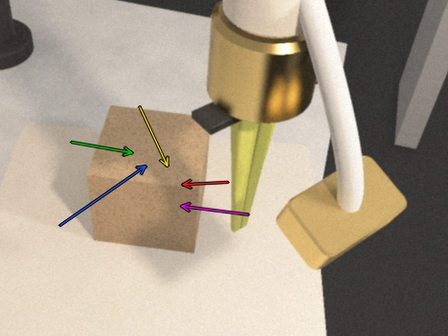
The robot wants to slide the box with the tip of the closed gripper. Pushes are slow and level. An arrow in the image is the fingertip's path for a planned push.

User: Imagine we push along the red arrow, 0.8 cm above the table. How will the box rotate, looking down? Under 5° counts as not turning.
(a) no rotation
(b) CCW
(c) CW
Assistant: b
